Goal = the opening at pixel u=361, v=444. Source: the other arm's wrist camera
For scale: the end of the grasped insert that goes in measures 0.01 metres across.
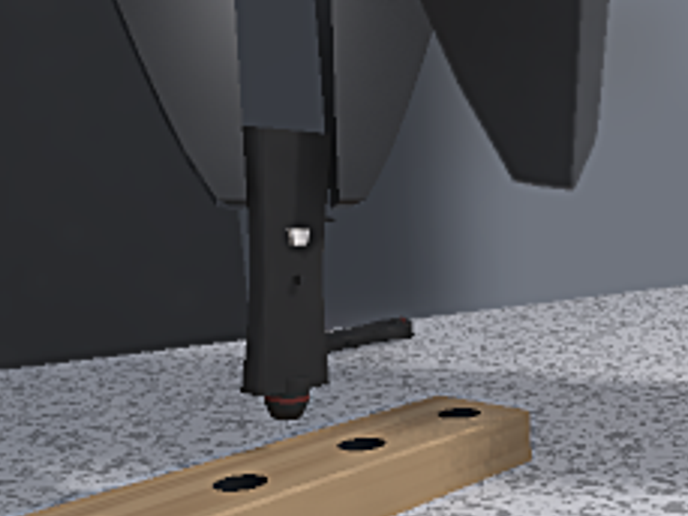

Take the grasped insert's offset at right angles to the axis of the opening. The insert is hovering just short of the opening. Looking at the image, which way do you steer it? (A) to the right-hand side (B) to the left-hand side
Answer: A

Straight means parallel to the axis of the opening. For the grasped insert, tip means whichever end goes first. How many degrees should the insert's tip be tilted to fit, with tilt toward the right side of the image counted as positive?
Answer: 6°

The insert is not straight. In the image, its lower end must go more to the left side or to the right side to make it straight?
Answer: right
